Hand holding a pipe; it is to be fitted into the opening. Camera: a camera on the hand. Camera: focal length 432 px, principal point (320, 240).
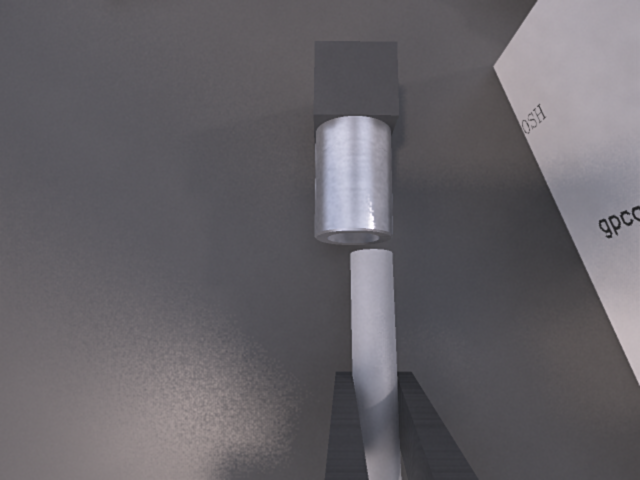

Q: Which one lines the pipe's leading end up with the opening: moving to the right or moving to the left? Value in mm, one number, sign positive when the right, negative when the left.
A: -3.9
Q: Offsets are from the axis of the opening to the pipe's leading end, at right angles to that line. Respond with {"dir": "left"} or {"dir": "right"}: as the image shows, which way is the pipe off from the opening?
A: {"dir": "right"}
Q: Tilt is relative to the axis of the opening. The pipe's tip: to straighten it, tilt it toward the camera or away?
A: Toward, by 2.3°.
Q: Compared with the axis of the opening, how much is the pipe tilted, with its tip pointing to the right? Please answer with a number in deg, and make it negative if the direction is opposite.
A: -0.9
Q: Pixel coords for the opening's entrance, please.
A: (353, 238)
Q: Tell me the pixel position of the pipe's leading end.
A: (371, 253)
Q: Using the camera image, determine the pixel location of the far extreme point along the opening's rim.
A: (354, 243)
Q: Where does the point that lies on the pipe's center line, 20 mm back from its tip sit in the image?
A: (373, 347)
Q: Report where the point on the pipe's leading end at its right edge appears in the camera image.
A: (392, 253)
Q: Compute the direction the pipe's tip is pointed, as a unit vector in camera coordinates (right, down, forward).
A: [0.00, -0.97, 0.23]
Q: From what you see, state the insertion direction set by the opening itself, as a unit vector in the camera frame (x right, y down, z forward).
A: [0.01, -0.98, 0.19]
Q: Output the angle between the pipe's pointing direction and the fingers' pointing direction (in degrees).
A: 64.6°
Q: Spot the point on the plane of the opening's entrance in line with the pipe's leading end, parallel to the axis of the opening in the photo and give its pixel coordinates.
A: (371, 238)
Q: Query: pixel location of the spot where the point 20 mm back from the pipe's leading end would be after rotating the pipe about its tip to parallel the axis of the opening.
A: (372, 347)
